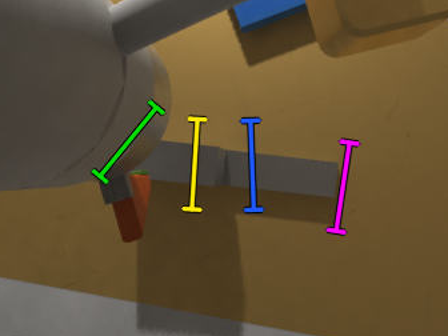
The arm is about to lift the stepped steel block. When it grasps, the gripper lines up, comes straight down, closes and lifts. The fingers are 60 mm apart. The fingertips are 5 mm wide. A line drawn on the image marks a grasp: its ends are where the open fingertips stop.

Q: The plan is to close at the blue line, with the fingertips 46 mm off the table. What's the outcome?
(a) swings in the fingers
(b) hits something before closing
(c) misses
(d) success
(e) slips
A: c
